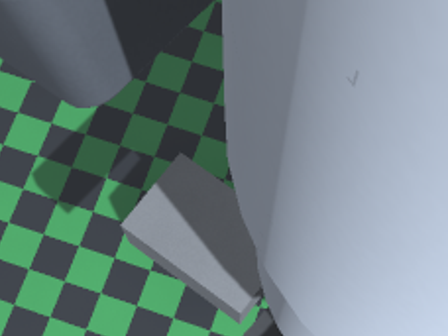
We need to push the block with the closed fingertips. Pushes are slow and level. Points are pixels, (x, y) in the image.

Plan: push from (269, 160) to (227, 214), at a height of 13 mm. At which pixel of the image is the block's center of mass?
(210, 239)

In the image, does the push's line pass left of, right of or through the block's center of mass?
Through it

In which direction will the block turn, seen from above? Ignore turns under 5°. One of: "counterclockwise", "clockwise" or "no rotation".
no rotation
